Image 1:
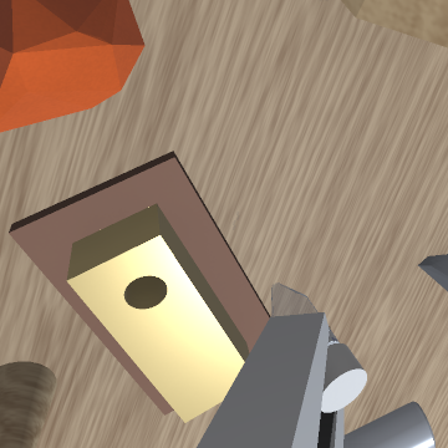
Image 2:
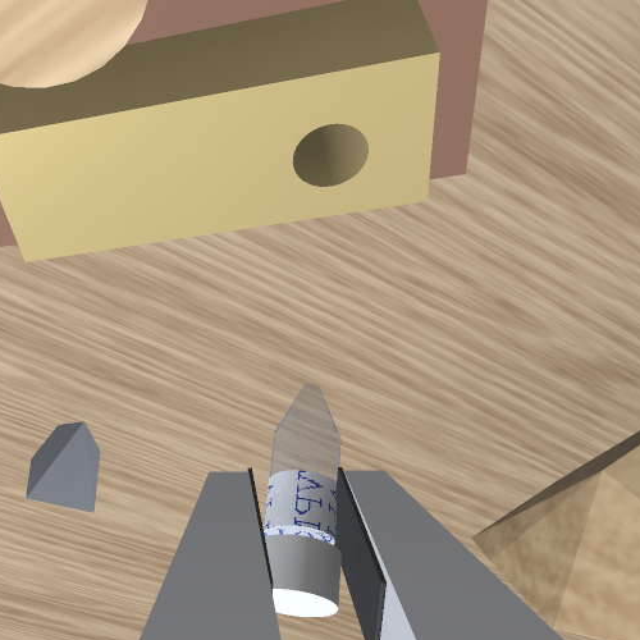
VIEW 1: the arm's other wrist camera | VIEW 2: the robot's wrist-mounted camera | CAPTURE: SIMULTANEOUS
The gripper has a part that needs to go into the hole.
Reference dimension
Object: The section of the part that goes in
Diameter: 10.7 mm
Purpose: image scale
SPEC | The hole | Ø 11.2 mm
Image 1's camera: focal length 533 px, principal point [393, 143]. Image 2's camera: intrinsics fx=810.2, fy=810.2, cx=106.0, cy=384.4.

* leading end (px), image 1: [275, 286]
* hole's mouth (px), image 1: [146, 292]
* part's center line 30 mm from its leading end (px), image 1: [328, 367]
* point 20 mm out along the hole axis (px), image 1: [148, 339]
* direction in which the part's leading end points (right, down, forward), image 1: [-0.57, -0.46, 0.68]
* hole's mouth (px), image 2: [330, 156]
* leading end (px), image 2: [311, 387]
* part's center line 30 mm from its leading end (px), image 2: [297, 556]
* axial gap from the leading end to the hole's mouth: 18 mm
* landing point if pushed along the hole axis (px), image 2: [299, 311]
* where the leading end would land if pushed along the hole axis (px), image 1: [262, 252]
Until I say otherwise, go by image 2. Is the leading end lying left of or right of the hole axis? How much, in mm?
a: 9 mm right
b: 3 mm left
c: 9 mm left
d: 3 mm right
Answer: c
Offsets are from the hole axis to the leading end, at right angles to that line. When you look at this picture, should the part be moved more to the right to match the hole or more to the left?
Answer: right
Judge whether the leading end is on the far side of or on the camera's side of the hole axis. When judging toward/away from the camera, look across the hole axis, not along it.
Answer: far side
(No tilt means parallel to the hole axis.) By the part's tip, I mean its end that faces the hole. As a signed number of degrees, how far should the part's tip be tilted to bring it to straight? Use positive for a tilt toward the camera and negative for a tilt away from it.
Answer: -6.2°
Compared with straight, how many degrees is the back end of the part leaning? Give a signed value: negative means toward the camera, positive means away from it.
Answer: +6.2°
